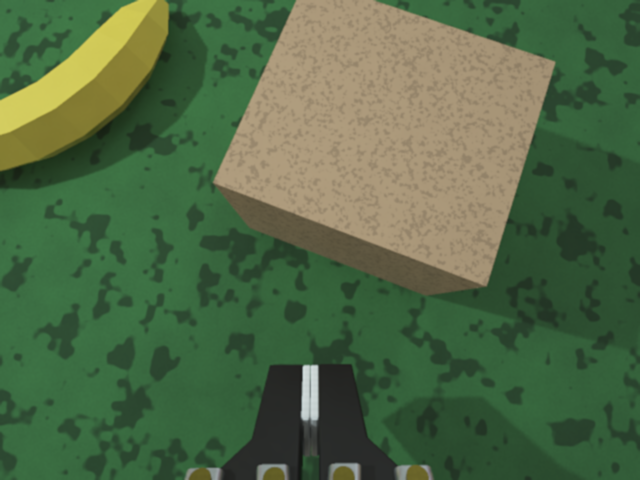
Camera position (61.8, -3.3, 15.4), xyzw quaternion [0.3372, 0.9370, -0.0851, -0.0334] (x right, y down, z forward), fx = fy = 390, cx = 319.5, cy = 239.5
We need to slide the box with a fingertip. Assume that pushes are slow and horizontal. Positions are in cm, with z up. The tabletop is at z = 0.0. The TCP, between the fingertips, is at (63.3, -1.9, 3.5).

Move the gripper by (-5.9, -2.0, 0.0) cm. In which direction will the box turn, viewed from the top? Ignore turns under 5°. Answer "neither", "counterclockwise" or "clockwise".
counterclockwise

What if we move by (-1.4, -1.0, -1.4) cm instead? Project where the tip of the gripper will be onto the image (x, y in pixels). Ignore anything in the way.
(324, 324)

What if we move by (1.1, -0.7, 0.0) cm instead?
(265, 388)
